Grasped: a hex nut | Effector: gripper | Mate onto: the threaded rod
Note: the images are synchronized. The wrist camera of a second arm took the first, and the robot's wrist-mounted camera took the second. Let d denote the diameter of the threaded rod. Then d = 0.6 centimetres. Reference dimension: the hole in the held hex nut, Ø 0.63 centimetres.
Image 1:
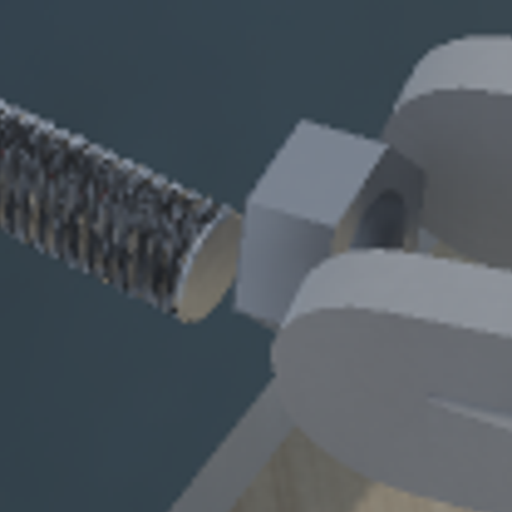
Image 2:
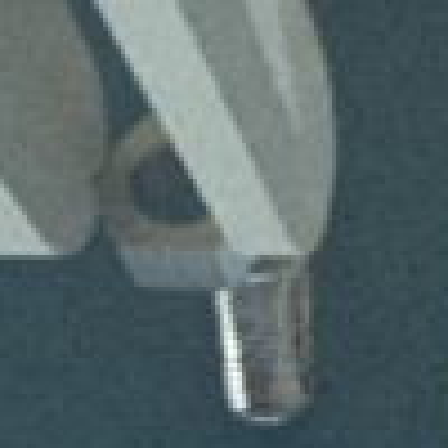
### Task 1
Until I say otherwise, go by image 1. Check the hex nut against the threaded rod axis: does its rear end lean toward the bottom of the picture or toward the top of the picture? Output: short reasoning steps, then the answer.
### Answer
Leading end at [283, 225]
10 mm back along its center line: [465, 279]
If it were straight, that would be at [457, 308]
The difference has a component of 30.1 px toward the top of the picture
At about 21.06 px/mm, that's 30.1 / 21.06 = 1.4 mm
Its rear end leans asin(1.4 / 10) = 8° that way, so its leading end points toward the bottom of the picture
Answer: up
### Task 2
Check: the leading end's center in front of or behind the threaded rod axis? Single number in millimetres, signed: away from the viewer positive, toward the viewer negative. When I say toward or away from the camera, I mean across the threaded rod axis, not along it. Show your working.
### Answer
Image 1: leading end at [283, 225], threaded rod at [214, 268]
Image 2: leading end at [196, 224], threaded rod at [258, 241]
Let g be the gap along the axis, d the offset away from image 1's camera, and s the offset downward in image 1
s ≈ -3.3 mm
In image 1 it looks 2.1 mm out along the axis: 0.93 g + 0.38 d = 2.1
In image 2 it looks 1.3 mm out along the axis: 0.61 g + 0.74 d + 0.28 s = 1.3
Solving: g = 1.6 mm, d = 1.7 mm
Answer: +1.7
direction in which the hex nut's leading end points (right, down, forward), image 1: [-0.92, -0.22, 0.34]
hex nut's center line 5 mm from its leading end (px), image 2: [181, 182]
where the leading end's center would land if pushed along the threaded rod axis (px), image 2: [198, 240]
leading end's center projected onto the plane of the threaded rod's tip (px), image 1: [256, 212]
